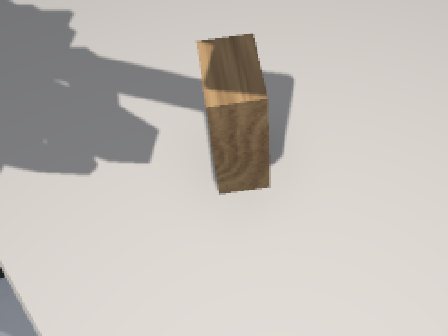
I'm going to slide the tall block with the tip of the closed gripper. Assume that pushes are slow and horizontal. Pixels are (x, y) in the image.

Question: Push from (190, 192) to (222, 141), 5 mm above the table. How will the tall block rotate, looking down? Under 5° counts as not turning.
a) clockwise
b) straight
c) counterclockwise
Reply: a
